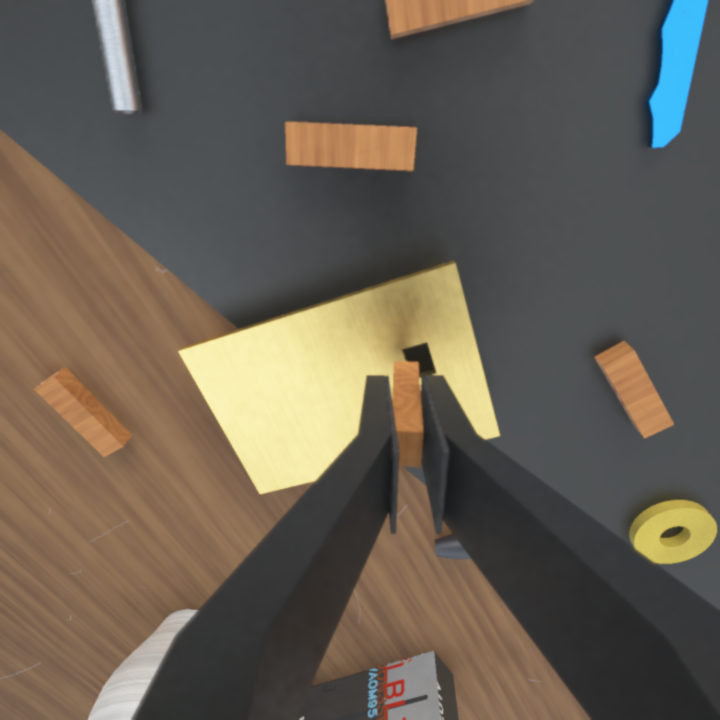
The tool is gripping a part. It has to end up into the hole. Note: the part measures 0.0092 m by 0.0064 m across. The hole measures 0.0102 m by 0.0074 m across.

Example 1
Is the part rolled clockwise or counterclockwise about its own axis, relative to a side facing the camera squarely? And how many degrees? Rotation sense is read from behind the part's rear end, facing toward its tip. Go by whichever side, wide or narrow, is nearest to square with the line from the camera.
Clockwise, 3.5 degrees

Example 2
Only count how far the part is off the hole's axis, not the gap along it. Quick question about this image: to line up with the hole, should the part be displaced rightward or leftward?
It should be displaced rightward.

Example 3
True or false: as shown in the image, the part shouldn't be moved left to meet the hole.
True

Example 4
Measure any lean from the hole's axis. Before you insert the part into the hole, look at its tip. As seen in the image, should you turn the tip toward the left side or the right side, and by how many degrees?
The left side, 1.9 degrees

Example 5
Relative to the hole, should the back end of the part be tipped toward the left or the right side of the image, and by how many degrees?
Toward the right side, 1.9 degrees

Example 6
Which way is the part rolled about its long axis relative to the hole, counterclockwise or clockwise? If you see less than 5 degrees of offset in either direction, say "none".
Clockwise

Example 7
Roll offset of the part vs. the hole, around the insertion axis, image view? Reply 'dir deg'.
cw 19.1

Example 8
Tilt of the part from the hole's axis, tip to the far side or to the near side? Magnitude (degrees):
Near side, 0.3 degrees

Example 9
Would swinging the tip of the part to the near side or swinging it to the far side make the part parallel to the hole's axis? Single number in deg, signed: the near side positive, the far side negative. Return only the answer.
-0.3

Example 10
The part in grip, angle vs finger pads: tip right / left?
Right

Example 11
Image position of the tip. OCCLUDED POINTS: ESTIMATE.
[405, 377]

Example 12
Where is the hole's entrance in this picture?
[419, 361]

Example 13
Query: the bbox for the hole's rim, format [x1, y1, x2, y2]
[401, 341, 437, 380]

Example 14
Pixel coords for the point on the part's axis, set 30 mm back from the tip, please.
[406, 447]

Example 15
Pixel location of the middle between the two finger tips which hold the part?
[403, 410]

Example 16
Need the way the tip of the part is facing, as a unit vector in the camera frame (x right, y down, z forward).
[0.08, -0.47, 0.88]

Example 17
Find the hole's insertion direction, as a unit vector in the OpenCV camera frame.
[0.05, -0.46, 0.89]

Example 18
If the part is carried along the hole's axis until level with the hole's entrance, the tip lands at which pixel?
[403, 363]
